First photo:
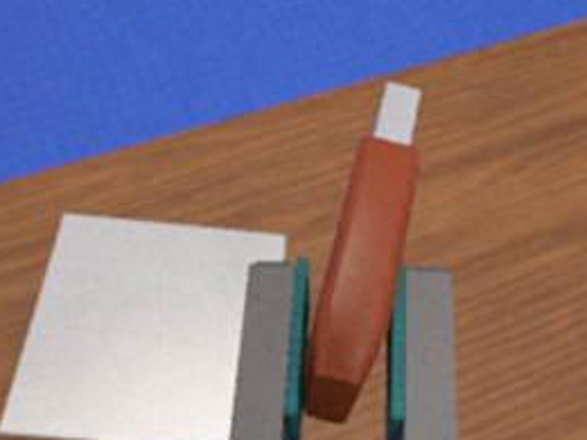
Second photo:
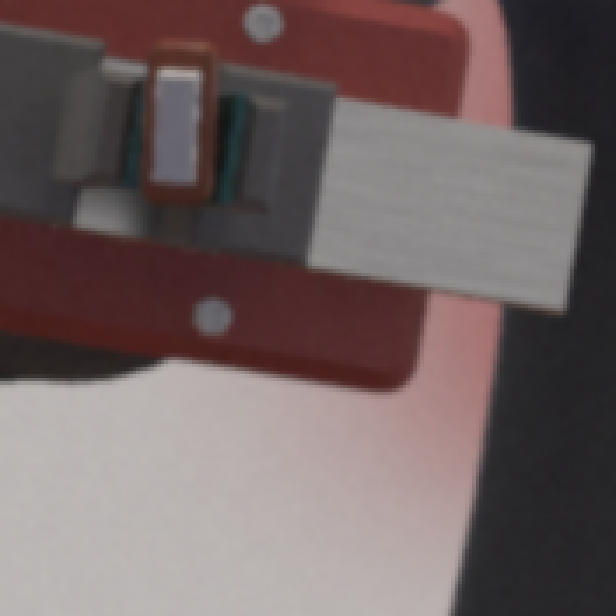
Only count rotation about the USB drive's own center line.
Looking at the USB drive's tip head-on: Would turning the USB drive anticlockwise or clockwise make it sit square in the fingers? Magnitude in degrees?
clockwise, 8 deg
